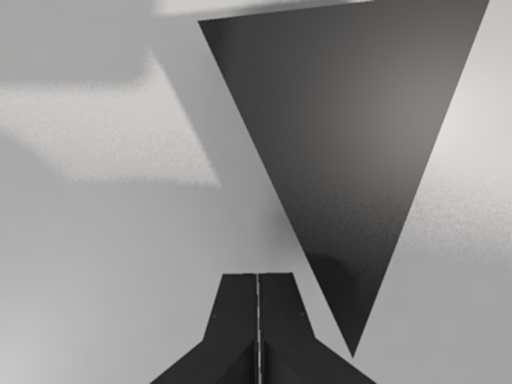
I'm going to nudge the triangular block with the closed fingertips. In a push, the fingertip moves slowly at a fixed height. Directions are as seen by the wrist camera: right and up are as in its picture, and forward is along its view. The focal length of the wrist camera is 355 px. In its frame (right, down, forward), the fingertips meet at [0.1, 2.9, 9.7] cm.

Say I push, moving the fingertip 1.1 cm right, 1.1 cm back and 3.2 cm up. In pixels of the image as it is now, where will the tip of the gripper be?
[305, 177]

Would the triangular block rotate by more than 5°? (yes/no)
yes

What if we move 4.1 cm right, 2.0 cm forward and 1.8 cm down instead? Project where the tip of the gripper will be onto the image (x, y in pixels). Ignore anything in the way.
[384, 335]

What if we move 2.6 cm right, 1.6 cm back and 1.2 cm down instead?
[370, 371]

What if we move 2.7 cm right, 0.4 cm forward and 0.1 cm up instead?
[352, 290]

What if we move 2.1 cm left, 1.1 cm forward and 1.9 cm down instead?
[190, 351]
